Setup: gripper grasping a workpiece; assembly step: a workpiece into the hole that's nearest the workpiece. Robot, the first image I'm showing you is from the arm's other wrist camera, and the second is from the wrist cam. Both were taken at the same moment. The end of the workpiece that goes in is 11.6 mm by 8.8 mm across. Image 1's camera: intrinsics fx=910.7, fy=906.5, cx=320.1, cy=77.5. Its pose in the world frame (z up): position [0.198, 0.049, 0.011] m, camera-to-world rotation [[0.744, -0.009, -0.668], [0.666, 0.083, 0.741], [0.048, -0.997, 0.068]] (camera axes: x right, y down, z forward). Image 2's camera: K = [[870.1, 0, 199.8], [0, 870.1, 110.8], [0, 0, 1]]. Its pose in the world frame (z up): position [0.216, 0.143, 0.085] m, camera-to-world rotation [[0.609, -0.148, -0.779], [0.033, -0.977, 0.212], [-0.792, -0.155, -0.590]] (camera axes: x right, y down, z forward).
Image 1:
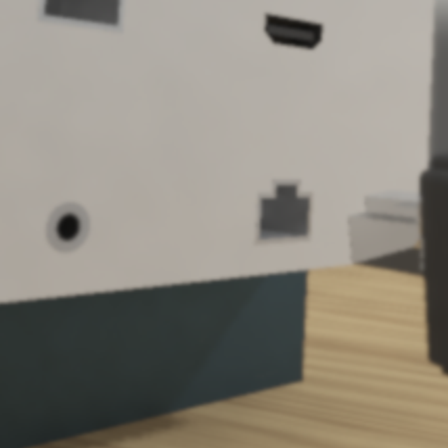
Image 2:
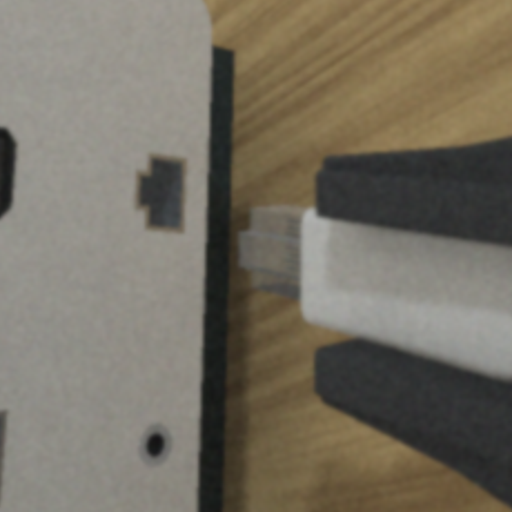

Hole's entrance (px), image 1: (285, 217)
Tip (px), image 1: (379, 231)
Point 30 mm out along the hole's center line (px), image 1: (432, 236)
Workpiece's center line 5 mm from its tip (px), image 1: (404, 235)
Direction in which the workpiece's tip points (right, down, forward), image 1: [-0.63, 0.04, 0.78]
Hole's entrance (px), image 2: (166, 193)
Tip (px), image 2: (267, 245)
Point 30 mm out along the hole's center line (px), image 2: (282, 178)
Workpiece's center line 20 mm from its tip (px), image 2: (367, 265)
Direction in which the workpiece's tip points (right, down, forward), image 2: [-0.59, -0.01, 0.81]
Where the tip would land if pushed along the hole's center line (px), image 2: (159, 249)
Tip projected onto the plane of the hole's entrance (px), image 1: (242, 213)

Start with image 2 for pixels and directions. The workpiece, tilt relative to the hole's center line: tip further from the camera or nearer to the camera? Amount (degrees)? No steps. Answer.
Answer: 2.2° further

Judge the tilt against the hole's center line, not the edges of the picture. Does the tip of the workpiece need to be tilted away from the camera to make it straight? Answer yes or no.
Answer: no

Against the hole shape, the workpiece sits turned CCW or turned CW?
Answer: CCW

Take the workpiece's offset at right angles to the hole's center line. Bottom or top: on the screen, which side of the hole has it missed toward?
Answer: bottom

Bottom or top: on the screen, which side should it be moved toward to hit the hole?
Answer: top

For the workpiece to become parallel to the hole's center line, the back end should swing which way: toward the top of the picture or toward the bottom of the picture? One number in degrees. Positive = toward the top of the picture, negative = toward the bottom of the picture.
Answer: 9.0

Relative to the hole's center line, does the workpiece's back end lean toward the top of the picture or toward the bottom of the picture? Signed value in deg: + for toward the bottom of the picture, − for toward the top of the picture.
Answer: 9.0

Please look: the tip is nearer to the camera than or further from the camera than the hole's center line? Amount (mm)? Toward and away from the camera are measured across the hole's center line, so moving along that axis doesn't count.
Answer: 2.4 mm nearer

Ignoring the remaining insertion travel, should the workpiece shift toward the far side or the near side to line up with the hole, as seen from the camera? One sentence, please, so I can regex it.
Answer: It should shift toward the far side.

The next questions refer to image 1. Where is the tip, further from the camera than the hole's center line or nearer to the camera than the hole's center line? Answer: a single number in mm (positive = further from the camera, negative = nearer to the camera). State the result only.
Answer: -10.0

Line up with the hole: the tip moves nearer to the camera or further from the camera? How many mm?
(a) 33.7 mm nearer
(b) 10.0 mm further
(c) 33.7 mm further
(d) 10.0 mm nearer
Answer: b
